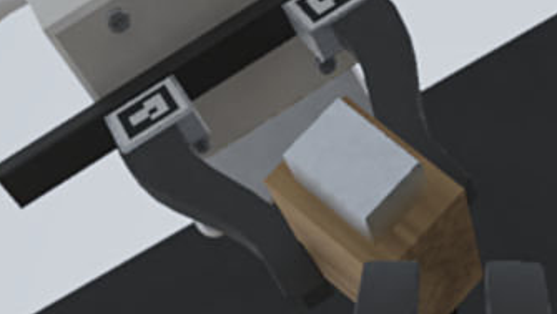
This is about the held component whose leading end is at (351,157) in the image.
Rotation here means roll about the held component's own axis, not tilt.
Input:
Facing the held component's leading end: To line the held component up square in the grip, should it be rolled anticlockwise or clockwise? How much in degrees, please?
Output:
clockwise, 15°
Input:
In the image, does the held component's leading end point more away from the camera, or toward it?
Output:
toward
